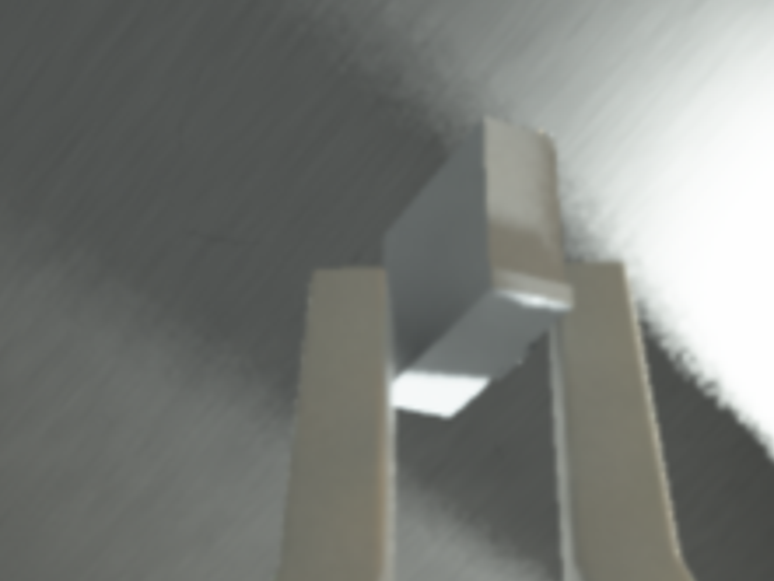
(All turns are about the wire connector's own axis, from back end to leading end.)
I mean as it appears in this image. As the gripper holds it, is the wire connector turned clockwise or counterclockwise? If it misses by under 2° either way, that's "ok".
Clockwise

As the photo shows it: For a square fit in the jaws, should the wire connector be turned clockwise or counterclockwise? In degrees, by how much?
Counterclockwise, 28°

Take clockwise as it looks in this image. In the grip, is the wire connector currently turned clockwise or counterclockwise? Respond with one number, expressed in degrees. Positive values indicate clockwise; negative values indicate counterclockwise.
28
